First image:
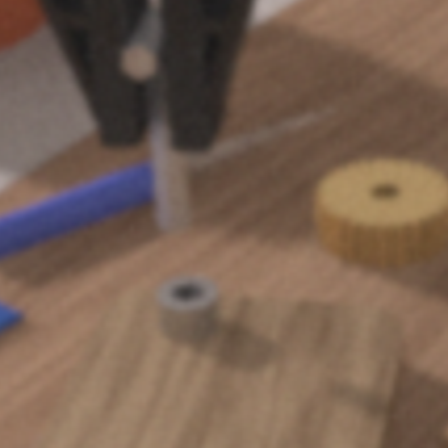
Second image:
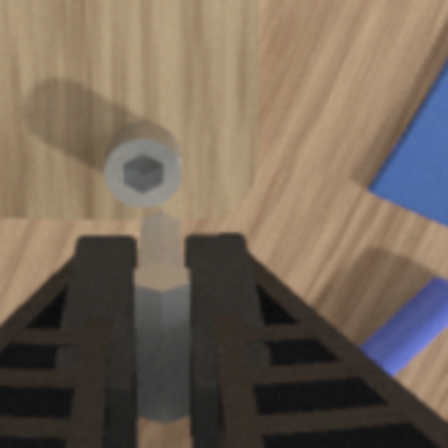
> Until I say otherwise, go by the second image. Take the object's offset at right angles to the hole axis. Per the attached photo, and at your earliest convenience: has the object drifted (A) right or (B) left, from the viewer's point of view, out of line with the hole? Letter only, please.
A
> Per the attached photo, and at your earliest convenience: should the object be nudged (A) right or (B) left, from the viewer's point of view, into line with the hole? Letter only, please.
B
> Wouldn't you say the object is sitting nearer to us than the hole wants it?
No
